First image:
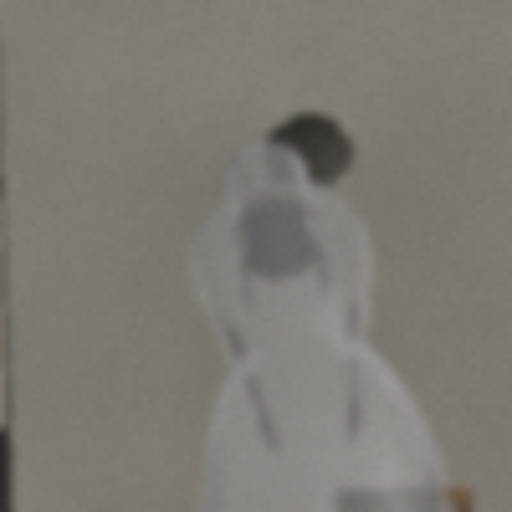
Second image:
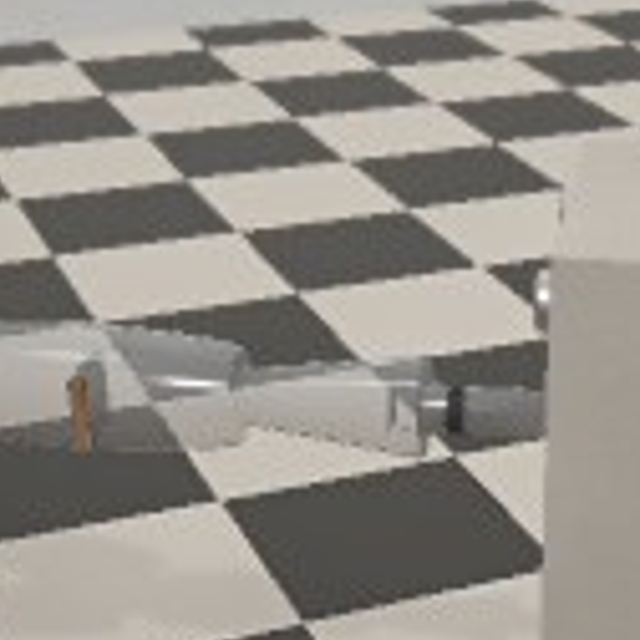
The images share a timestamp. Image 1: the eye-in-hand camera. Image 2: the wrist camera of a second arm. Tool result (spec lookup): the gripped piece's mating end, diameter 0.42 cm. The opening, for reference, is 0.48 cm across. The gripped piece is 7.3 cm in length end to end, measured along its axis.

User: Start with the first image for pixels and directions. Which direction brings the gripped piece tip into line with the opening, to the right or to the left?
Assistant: right

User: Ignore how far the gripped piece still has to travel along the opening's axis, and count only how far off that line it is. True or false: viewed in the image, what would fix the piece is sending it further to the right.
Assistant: True

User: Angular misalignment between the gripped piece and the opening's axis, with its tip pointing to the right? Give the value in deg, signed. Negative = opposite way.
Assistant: 0
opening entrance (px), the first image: x=308, y=155
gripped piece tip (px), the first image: x=266, y=177
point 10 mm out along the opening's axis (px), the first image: x=325, y=233
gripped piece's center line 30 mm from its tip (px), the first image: x=315, y=448
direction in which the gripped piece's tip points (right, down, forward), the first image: [-0.03, -0.42, 0.91]
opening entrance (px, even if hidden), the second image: x=561, y=424
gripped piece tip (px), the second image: x=542, y=415
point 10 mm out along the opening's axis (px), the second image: x=446, y=416
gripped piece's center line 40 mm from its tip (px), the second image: x=98, y=387
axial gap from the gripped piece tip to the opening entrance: 1.9 mm
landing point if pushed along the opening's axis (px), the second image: x=563, y=416
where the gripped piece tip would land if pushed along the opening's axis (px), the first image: x=263, y=163

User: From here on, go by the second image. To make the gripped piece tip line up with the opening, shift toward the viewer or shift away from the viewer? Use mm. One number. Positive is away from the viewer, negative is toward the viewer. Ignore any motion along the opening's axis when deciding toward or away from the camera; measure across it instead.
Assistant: -2.3

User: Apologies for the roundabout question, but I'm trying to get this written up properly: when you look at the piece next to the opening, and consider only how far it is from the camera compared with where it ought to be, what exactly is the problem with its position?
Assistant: It's too far from the camera
